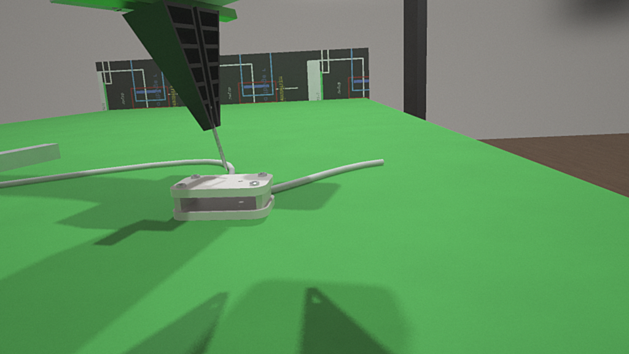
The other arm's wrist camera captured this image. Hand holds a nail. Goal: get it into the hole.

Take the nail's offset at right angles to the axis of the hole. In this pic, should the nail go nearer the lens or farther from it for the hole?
Nearer
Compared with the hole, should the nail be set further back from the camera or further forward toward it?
Further forward
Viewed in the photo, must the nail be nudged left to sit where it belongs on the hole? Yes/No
No
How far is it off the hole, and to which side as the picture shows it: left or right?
6 mm to the left
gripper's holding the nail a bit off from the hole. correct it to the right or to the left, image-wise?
to the right
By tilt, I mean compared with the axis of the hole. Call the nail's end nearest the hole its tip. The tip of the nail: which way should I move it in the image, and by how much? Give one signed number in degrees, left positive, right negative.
12°
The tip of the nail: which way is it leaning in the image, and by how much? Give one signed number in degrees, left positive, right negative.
-12°
